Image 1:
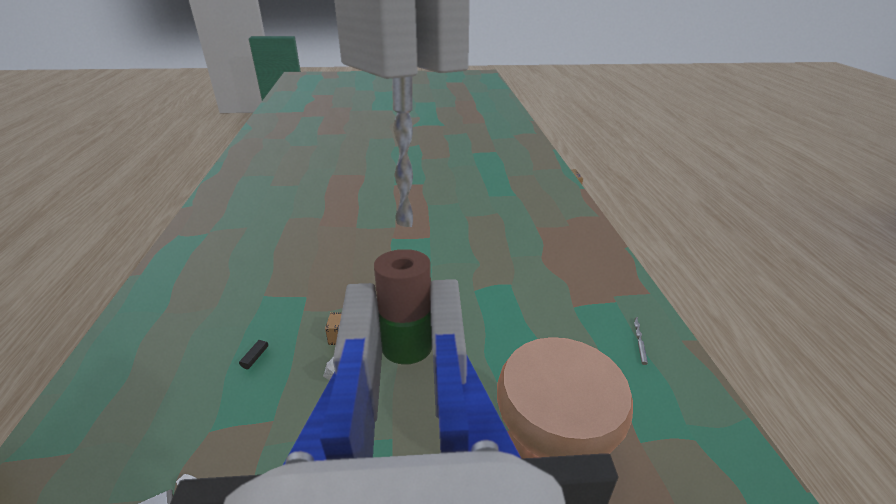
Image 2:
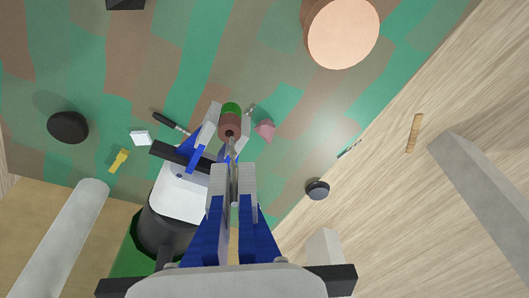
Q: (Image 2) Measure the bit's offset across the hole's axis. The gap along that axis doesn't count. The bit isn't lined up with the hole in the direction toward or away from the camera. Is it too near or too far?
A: Too near

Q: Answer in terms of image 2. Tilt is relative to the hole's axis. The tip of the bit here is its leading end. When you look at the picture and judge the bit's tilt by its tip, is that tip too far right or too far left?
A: The tip is too far left.

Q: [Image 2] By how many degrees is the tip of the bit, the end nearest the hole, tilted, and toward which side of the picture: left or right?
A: 3° to the left

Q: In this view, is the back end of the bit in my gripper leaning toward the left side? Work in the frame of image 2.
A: No

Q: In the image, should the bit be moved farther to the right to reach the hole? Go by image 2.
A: No

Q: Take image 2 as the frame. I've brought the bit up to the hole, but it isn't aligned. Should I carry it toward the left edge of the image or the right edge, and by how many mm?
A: The left edge, 2.4 mm

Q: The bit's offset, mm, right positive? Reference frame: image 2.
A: 2.4 mm
